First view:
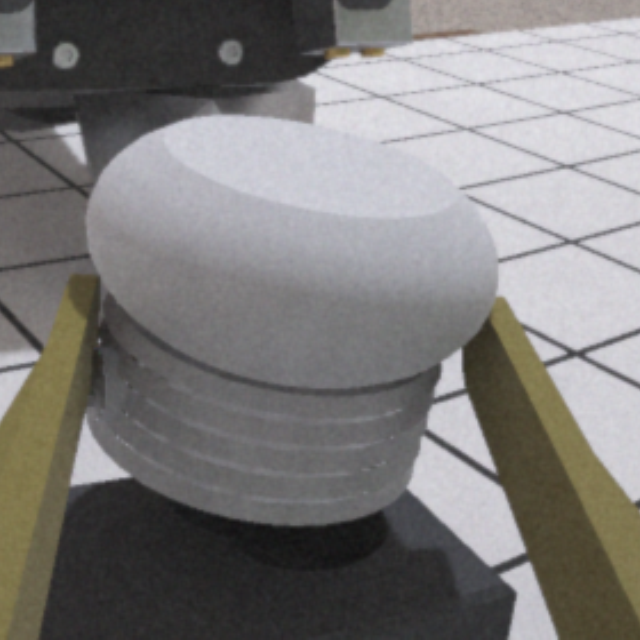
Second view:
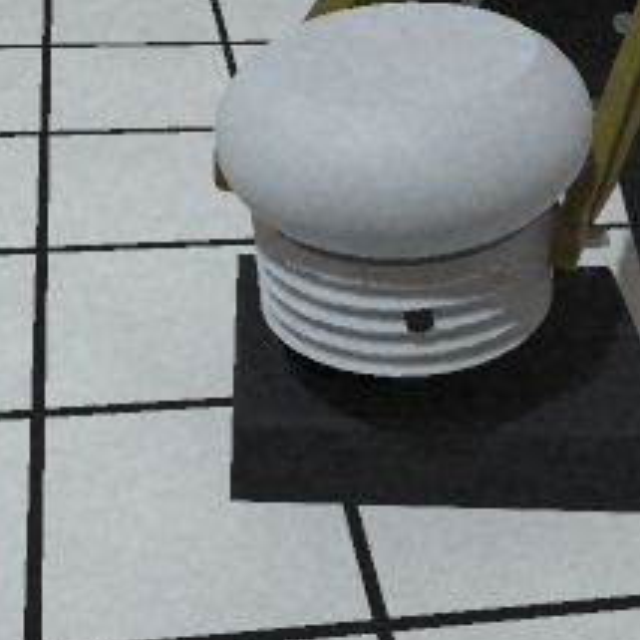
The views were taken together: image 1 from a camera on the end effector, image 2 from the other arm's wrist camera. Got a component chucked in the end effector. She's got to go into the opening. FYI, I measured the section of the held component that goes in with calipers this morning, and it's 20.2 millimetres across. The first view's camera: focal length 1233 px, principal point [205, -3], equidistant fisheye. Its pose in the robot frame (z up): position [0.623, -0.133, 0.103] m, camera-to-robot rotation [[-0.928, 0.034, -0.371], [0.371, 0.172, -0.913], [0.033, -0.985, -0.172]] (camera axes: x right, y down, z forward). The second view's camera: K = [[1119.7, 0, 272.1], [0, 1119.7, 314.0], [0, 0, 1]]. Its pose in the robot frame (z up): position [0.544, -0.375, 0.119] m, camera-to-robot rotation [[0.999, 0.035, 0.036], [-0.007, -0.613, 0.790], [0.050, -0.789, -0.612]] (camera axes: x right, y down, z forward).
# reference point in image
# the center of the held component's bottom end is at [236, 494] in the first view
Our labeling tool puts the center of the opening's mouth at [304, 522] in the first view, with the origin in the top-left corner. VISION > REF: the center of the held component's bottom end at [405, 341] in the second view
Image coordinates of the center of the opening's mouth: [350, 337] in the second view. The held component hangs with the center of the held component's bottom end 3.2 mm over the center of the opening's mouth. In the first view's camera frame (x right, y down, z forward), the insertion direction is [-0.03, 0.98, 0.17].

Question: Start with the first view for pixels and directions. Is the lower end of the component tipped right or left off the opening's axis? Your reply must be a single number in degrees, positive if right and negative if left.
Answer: -8
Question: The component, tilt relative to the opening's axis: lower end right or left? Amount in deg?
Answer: left, 8°
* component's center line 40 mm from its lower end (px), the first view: [304, 193]
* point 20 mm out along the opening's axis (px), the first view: [315, 381]
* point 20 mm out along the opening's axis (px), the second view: [363, 224]
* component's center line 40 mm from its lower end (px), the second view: [398, 79]
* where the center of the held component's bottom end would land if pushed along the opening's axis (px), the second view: [402, 358]
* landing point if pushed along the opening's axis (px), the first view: [235, 515]
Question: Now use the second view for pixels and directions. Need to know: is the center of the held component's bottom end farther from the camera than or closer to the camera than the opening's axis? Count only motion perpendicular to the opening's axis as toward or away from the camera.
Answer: closer
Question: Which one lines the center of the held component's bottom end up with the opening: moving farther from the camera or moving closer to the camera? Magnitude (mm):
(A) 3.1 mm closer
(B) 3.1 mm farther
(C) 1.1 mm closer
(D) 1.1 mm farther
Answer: B
